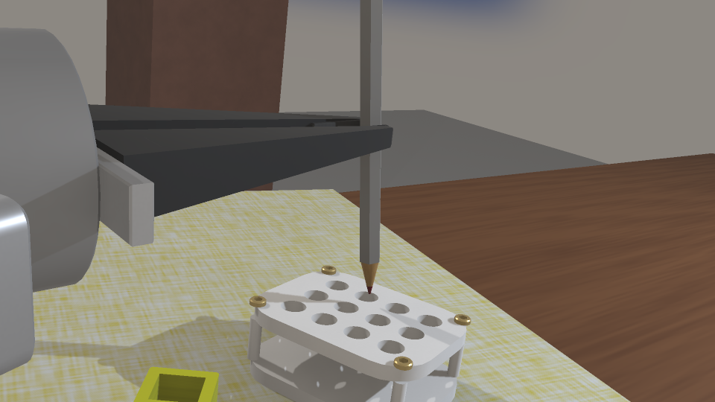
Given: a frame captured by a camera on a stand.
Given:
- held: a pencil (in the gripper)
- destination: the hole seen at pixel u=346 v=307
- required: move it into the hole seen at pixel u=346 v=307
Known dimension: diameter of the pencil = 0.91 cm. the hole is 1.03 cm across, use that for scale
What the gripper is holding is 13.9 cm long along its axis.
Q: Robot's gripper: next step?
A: Swing the pencil's rear end 6° right and 4° to the far side, pivoting on its bottom. Shift the pencil 8.8 mm left and 6.0 mm to the near side. Then slide it straight in.
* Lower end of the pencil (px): (369, 293)
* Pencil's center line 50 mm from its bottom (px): (370, 179)
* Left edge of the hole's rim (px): (333, 305)
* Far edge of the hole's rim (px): (347, 302)
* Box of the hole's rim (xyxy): [333, 301, 358, 312]
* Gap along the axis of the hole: 4.7 mm
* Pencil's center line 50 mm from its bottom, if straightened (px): (384, 177)
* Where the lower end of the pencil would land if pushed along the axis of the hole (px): (368, 303)
